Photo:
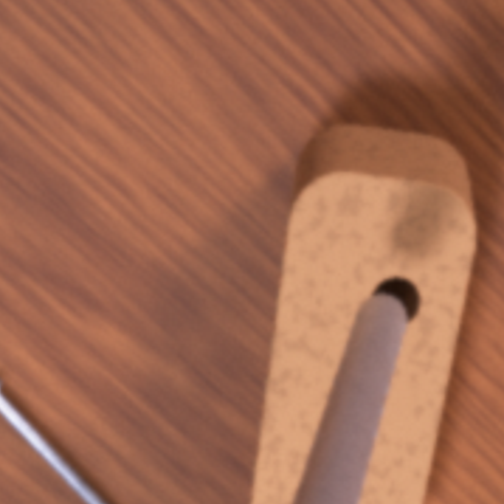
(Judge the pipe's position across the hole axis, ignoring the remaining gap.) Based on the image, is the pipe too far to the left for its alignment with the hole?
Yes
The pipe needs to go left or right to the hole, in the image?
Right
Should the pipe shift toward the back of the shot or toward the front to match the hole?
Toward the back
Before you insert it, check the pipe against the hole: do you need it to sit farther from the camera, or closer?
Farther
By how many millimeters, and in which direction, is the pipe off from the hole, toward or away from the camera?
4 mm toward the camera
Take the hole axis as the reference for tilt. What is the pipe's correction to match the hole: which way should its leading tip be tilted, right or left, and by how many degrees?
Left, 6.0 degrees
